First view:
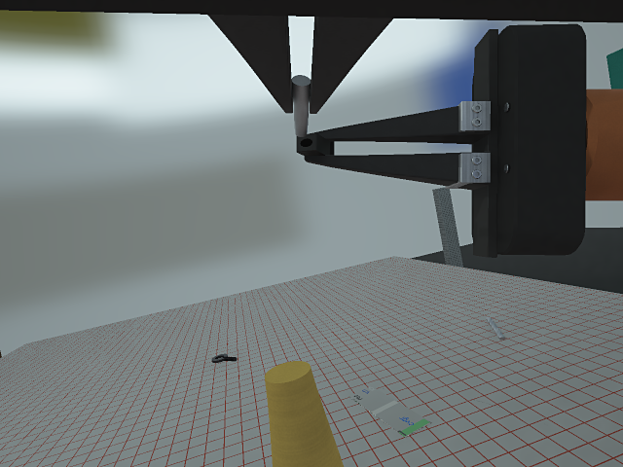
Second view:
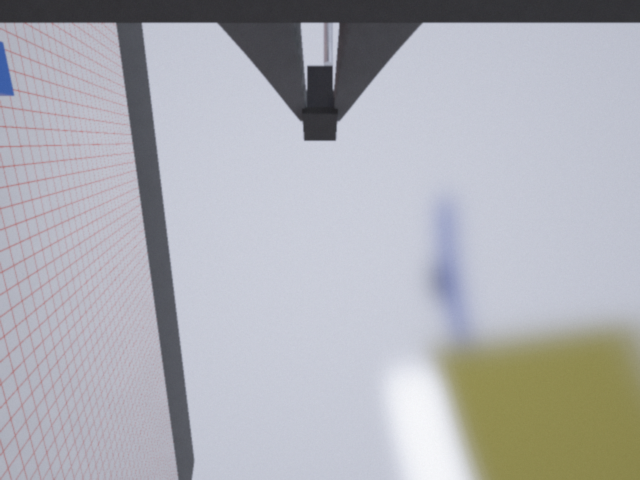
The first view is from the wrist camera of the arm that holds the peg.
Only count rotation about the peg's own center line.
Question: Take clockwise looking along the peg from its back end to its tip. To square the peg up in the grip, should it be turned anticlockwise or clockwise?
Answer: anticlockwise
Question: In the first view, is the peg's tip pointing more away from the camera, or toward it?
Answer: away
